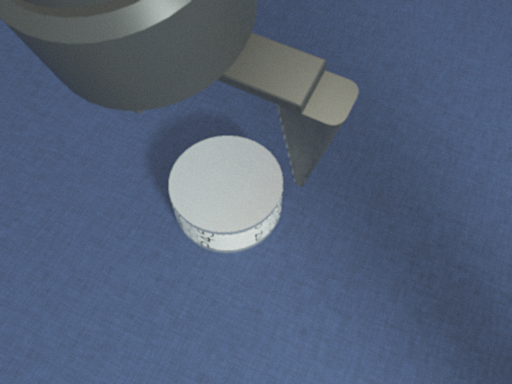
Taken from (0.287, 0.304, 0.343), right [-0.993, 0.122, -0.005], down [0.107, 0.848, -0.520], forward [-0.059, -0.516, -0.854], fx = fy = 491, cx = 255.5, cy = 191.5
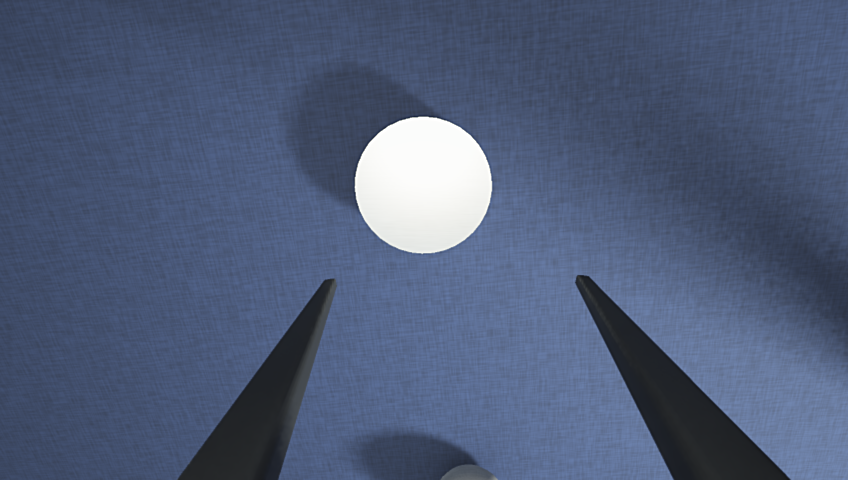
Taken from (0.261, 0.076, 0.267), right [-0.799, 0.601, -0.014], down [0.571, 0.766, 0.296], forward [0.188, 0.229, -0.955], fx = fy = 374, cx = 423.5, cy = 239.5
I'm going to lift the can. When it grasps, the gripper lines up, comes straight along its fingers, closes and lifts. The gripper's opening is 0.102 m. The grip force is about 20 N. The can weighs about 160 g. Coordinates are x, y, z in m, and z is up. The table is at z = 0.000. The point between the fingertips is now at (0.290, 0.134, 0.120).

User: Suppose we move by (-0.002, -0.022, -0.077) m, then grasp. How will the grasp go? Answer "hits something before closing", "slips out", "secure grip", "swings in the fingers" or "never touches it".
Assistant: never touches it

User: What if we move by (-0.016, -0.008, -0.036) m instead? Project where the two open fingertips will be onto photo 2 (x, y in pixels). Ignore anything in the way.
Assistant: (366, 224) and (569, 221)

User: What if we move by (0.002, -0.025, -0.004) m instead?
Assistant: (297, 238) and (539, 234)

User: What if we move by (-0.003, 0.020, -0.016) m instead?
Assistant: (374, 296) and (589, 293)

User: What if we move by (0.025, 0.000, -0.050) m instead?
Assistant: (323, 271) and (503, 268)

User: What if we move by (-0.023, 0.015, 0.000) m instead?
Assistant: (400, 279) and (641, 276)

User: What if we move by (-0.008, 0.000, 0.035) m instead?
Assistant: (329, 312) and (636, 308)

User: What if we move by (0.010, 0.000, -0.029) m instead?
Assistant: (335, 270) and (536, 267)

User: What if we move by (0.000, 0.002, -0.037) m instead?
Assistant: (356, 257) and (551, 254)
